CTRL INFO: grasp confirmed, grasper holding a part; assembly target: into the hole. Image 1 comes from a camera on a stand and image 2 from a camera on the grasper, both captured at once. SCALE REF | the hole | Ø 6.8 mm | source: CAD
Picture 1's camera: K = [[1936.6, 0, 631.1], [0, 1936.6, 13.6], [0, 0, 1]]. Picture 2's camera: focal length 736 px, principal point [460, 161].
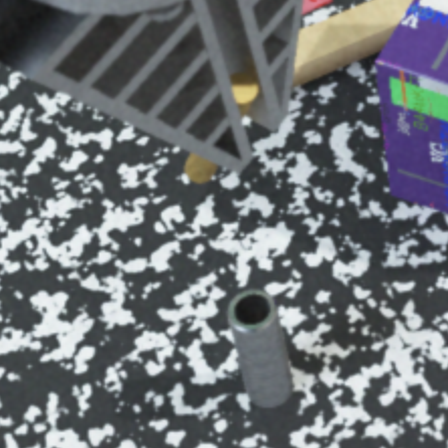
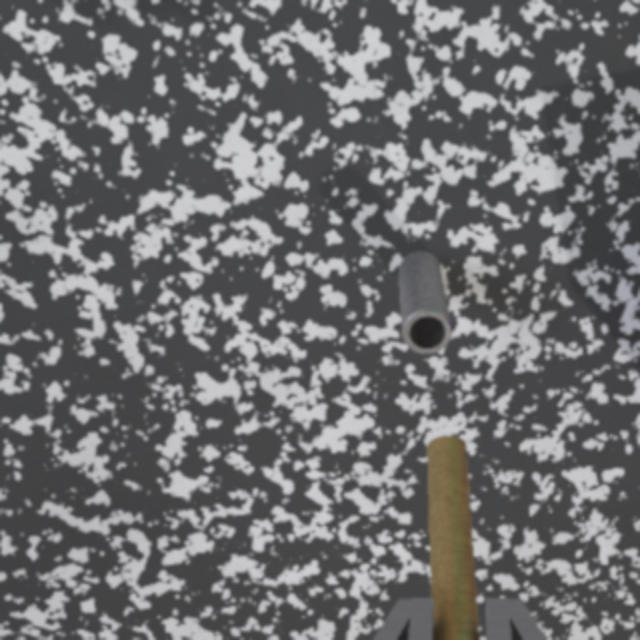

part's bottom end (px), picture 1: [199, 169]
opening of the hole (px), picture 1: [252, 309]
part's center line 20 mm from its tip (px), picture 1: [220, 127]
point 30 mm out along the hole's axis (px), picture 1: [231, 216]
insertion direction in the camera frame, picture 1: [-0.03, 0.65, 0.76]
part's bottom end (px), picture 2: [446, 445]
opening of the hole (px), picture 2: [427, 332]
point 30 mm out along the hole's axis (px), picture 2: [440, 433]
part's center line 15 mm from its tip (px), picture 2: [452, 569]
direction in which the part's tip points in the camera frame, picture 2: [-0.06, -0.63, 0.77]
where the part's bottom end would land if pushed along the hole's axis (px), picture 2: [427, 306]
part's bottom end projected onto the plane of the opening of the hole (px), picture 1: [230, 296]

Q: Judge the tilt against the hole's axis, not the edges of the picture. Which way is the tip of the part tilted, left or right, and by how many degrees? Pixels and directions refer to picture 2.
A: Right, 5 degrees

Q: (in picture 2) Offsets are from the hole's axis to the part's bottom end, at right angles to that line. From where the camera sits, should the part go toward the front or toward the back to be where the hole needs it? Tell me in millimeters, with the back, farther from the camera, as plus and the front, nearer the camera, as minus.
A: +5 mm

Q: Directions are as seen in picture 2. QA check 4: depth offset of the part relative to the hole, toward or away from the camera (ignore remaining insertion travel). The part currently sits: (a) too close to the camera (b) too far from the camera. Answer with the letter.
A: a

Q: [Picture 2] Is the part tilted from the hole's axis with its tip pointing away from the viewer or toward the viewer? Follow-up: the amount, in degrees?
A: toward, 24 degrees

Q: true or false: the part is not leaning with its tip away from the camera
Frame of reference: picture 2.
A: true
